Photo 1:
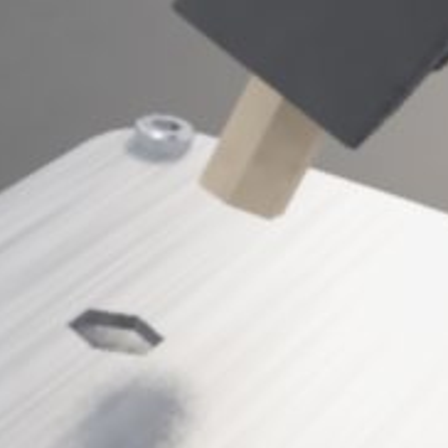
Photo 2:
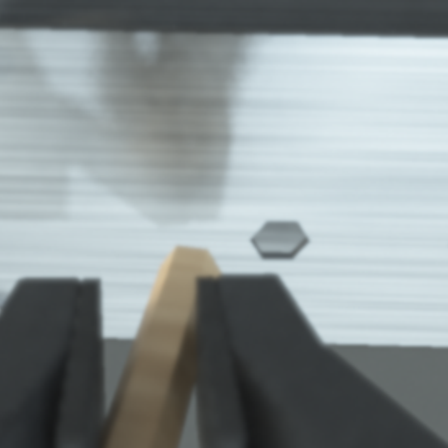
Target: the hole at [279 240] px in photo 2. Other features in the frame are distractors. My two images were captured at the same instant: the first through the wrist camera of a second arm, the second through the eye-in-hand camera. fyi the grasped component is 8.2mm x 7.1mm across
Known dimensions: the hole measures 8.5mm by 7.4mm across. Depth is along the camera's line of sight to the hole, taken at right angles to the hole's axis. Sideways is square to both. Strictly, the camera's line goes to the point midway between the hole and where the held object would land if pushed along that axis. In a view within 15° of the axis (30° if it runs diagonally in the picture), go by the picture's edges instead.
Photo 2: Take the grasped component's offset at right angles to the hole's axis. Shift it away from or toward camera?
Away

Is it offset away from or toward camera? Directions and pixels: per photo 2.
Toward

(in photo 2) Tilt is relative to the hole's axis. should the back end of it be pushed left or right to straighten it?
right

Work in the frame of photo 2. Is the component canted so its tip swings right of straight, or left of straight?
Right

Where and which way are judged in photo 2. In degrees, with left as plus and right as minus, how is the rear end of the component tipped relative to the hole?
+10°

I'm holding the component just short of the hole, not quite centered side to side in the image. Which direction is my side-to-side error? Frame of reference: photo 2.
Leftward.

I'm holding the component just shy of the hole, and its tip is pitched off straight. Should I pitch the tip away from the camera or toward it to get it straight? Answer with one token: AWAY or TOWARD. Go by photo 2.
TOWARD

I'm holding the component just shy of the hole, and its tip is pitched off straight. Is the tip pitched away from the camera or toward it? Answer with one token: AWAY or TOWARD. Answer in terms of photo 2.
AWAY
